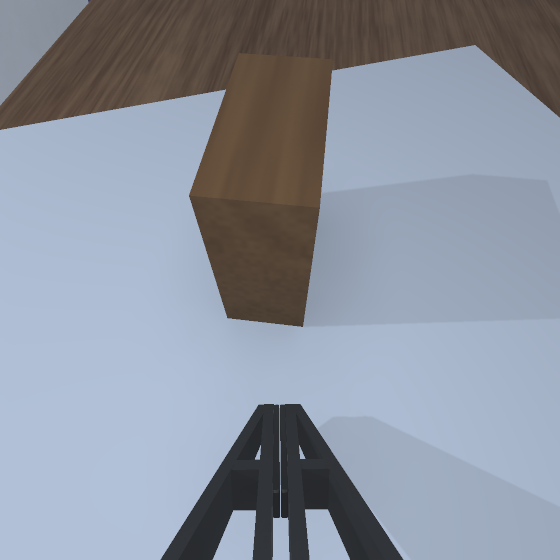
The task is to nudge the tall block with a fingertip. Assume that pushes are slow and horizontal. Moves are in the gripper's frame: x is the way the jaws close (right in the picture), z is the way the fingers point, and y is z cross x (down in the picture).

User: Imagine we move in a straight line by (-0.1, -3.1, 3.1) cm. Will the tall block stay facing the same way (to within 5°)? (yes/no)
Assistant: yes

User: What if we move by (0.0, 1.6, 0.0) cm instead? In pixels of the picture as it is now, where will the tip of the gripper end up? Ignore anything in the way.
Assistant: (280, 458)
